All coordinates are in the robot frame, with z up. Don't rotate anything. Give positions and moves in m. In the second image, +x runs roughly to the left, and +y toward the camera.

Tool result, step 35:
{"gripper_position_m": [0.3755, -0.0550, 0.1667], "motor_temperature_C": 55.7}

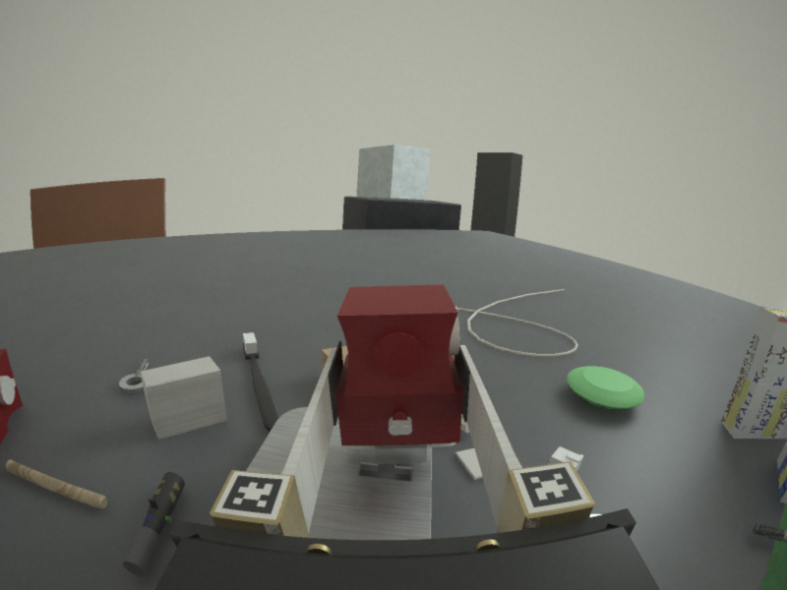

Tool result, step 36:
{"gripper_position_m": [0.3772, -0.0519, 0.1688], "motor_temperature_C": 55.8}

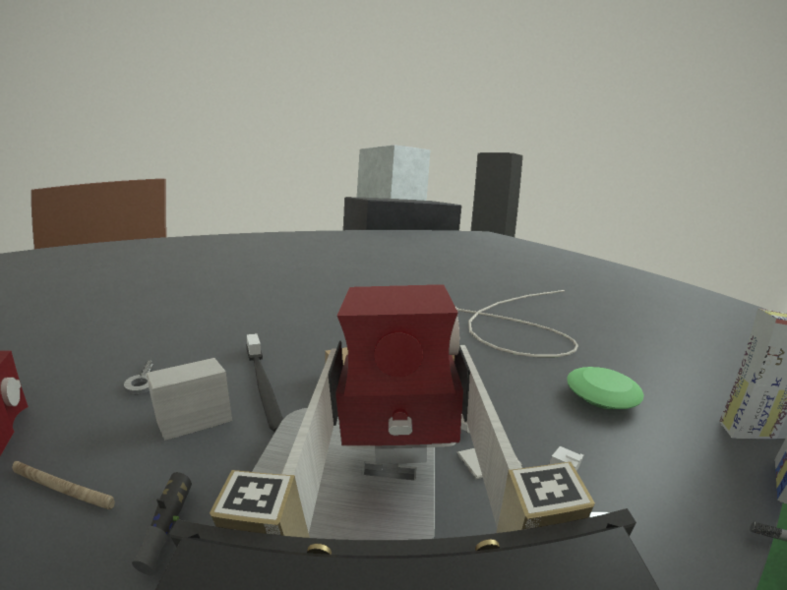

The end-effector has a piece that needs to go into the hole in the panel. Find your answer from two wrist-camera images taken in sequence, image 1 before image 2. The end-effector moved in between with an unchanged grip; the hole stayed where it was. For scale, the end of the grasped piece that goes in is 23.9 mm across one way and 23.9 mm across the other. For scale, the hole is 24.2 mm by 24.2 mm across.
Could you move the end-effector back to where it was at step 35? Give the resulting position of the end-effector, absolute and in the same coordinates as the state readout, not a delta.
[0.3755, -0.0550, 0.1667]

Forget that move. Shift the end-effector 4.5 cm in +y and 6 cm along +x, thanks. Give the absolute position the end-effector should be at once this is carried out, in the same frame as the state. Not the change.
[0.4372, -0.0069, 0.1688]
